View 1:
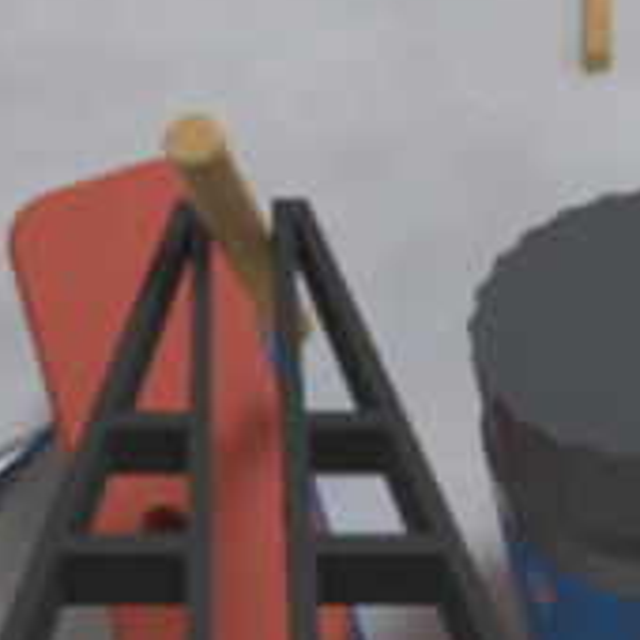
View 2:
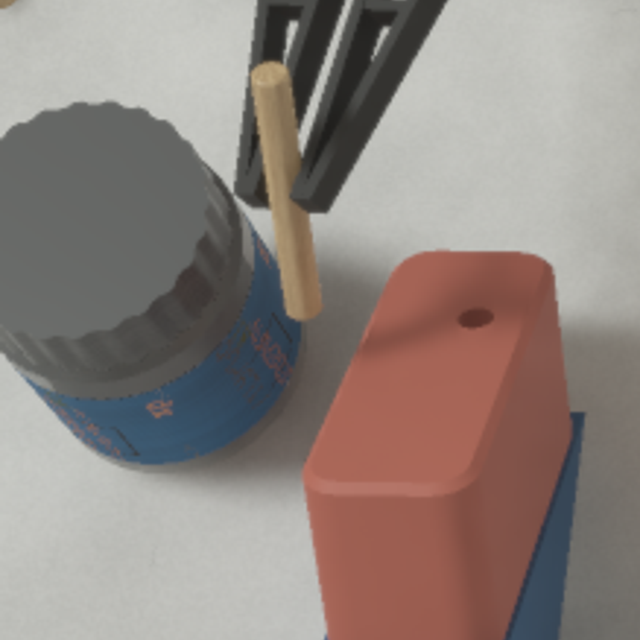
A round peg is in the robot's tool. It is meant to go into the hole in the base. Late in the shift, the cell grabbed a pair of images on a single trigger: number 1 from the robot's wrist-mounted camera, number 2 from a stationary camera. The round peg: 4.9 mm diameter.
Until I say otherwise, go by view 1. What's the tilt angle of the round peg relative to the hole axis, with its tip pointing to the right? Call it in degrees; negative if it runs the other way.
7
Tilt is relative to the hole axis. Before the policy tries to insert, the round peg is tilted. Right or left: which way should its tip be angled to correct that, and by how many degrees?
Left, 7 degrees
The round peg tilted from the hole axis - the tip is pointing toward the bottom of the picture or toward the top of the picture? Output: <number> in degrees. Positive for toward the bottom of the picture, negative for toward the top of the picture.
9
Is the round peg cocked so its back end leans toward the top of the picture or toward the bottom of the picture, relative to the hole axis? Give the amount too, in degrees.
Up, 9°
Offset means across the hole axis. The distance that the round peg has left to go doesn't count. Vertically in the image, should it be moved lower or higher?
Lower
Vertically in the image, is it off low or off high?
High
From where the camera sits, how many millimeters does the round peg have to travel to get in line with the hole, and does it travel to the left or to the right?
14.6 mm, to the left
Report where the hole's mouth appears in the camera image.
(163, 529)
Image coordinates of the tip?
(290, 328)
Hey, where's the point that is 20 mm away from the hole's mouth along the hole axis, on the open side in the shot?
(133, 506)
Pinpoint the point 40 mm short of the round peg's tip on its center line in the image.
(198, 153)
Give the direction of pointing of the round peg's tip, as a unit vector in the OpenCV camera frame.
[0.23, 0.42, 0.88]
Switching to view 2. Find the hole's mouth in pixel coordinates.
(475, 318)
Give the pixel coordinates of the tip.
(304, 309)
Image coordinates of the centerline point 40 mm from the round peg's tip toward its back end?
(272, 88)
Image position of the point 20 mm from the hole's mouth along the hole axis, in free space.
(460, 199)
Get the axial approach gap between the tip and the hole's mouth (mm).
10.4 mm
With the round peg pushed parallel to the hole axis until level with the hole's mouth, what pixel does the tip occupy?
(314, 371)
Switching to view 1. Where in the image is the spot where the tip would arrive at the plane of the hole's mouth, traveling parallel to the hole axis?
(297, 349)
